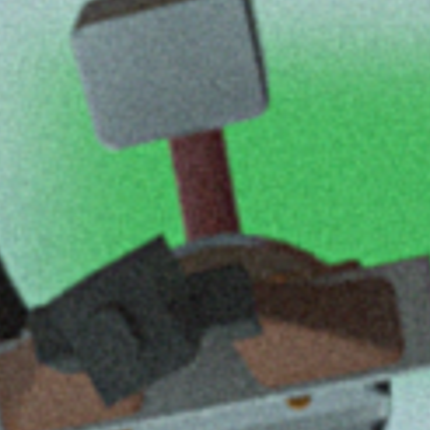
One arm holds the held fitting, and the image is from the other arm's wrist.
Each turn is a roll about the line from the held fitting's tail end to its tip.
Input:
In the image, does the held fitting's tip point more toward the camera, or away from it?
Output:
Toward
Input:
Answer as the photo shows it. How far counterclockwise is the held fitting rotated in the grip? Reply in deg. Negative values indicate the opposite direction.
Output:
+17
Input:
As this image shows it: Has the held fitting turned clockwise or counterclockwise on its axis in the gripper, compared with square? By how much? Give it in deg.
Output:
17° counterclockwise
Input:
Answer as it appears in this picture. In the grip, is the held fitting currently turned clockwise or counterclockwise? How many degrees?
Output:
17° counterclockwise
